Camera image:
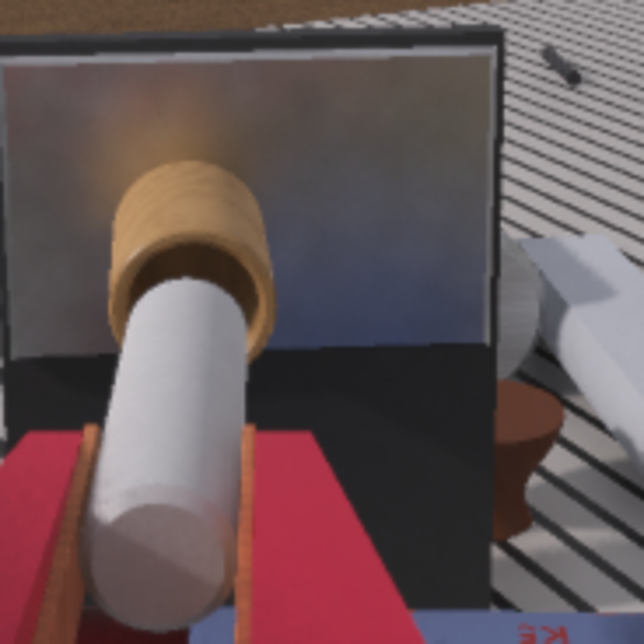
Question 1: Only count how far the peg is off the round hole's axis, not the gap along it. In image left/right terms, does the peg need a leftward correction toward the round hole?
No

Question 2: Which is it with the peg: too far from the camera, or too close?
Too close to the camera, 8.1 mm.

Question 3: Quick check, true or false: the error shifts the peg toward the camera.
True

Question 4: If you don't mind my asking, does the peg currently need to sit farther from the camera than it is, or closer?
farther

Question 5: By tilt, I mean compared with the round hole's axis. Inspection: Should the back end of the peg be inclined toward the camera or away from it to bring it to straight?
The back end should be inclined 2° away from the camera.

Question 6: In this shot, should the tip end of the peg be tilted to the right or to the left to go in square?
It should be tilted to the left.

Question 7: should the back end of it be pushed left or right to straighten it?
right

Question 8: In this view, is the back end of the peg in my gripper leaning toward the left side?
Yes
